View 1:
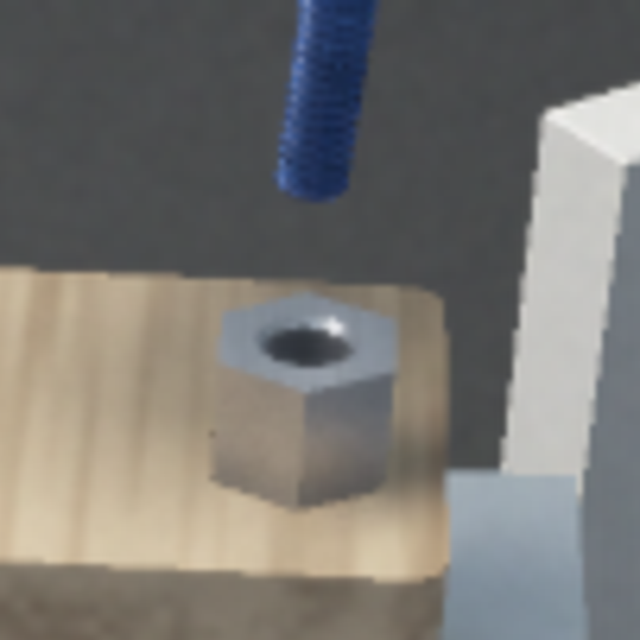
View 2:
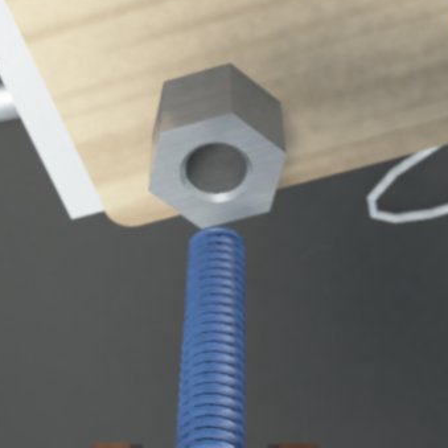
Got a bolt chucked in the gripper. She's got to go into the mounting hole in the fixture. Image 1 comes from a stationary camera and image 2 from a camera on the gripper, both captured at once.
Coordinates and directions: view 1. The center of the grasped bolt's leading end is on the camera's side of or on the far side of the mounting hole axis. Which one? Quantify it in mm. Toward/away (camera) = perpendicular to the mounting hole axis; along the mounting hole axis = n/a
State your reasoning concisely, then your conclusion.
View 1: tip at (311, 184), mounting hole at (307, 341)
View 2: tip at (217, 245), mounting hole at (216, 172)
Let g be the gap along the axis, d the offset away from view 1's camera, and s the offset to the right in view 1
s ≈ -0.7 mm
In view 1 it looks 12.2 mm out along the axis: 0.88 g + 0.47 d = 12.2
In view 2 it looks 0.0 mm across the axis (right is positive): 0.96 d + 0.27 s = 0.0
Solving: g = 13.8 mm, d = 0.2 mm
So: far side, 0.2 mm

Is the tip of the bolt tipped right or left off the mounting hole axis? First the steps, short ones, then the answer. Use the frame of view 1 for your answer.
Tip at (311, 184)
10 mm back along its center line: (329, 69)
If it were straight, that would be at (320, 64)
The difference has a component of 9.1 px right
At about 12.72 px/mm, that's 9.1 / 12.72 = 0.7 mm
Its rear end leans asin(0.7 / 10) = 4° that way, so its tip points left
So: left

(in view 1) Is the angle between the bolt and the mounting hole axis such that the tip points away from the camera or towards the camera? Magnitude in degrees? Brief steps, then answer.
If it were straight, the bolt would be seen about 64° from end-on
It's seen about 60° from end-on
Its rear end leans 64 - 60 = 4° towards the camera, so its tip points away from the camera
So: away, 4°

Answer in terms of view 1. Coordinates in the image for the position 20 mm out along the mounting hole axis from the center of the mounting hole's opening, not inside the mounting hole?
(326, 111)

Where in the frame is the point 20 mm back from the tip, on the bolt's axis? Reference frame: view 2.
(211, 408)

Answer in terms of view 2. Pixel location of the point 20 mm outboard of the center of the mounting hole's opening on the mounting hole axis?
(218, 292)

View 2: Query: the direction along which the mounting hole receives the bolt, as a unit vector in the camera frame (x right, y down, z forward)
[0.00, -0.51, 0.86]

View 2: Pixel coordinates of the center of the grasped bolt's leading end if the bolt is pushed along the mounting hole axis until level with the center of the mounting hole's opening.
(216, 167)

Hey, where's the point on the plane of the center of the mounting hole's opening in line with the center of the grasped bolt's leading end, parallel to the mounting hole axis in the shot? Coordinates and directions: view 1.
(299, 339)

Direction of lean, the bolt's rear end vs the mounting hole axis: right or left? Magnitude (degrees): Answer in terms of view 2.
left, 2°

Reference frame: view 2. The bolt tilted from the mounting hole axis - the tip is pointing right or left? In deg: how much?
right, 2°

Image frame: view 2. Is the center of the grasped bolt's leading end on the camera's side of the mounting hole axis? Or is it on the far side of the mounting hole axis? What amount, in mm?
camera's side, 0.7 mm

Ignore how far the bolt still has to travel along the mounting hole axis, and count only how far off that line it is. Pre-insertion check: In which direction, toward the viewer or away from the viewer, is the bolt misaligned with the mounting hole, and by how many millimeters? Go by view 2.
Toward the viewer, 0.7 mm
